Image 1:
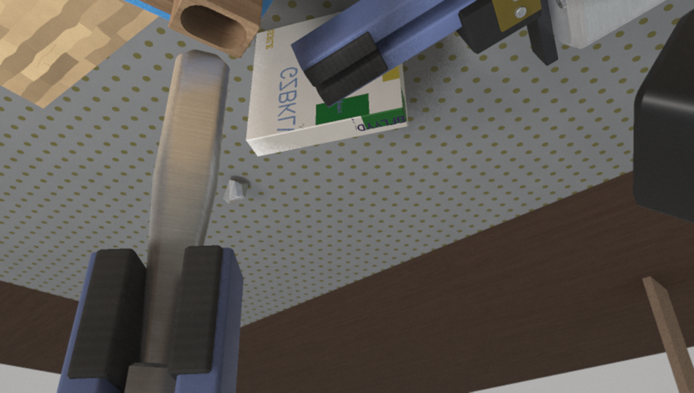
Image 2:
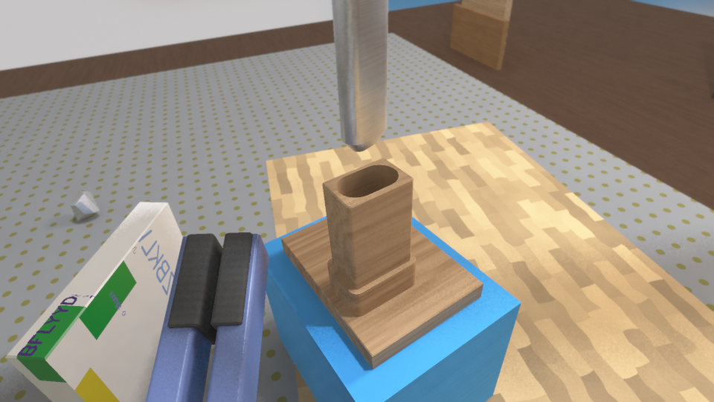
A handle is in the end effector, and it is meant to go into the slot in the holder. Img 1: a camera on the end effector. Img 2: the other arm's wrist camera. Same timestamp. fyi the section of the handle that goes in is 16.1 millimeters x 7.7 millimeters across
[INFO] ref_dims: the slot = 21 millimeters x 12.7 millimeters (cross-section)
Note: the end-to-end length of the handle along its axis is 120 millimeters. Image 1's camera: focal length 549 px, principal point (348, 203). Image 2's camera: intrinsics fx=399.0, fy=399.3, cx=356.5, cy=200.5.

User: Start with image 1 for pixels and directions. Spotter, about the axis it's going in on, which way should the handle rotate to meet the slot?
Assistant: Clockwise
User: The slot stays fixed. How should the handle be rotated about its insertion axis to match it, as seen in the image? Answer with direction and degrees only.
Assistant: clockwise 14 degrees
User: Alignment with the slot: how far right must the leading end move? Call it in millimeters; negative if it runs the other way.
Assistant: 1
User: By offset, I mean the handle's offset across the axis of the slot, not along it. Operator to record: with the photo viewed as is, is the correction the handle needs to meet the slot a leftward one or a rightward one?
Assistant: Rightward
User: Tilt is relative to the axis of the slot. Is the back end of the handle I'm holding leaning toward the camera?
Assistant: Yes.
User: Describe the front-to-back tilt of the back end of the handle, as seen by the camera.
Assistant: Leaning toward the camera
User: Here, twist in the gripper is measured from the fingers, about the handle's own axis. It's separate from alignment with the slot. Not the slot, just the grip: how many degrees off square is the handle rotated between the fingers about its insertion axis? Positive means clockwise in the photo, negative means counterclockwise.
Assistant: 20°
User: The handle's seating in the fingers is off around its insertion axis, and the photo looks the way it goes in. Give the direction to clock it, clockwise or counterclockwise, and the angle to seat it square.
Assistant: counterclockwise, 20°
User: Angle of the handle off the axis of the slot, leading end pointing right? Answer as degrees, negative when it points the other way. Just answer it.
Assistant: -1
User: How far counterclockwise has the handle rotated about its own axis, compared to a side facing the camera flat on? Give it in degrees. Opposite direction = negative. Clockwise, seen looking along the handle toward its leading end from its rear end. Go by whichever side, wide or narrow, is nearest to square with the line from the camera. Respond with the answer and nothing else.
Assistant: -1
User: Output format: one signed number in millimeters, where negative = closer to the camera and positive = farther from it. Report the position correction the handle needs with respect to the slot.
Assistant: -2
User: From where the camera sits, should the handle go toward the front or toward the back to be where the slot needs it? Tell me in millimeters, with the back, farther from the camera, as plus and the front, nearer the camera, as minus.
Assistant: -2 mm
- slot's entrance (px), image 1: (214, 27)
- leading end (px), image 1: (204, 57)
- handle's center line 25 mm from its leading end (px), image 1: (195, 118)
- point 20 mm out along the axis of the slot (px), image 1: (206, 74)
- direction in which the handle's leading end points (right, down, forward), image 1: [-0.04, -0.83, 0.55]
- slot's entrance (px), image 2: (367, 180)
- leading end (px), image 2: (364, 144)
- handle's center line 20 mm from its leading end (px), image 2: (362, 79)
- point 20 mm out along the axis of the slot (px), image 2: (364, 122)
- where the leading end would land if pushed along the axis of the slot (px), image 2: (366, 176)
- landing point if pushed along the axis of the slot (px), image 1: (209, 31)
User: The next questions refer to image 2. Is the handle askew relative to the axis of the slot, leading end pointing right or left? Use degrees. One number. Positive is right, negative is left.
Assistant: -1
